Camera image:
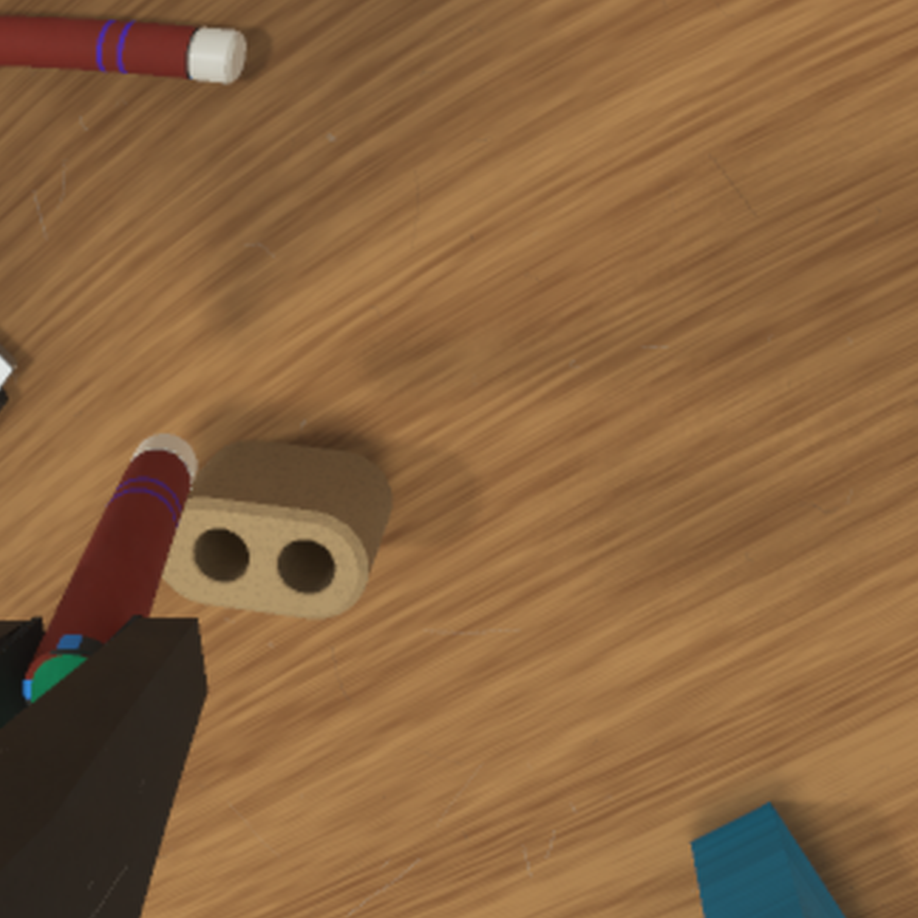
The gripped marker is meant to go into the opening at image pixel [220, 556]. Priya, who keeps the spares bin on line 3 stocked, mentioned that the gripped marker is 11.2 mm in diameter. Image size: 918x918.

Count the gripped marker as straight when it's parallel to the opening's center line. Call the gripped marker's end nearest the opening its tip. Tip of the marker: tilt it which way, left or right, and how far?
11.1° to the right

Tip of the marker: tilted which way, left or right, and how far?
11.1° to the left

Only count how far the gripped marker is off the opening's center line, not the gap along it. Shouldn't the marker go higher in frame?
No

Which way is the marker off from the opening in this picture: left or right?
left
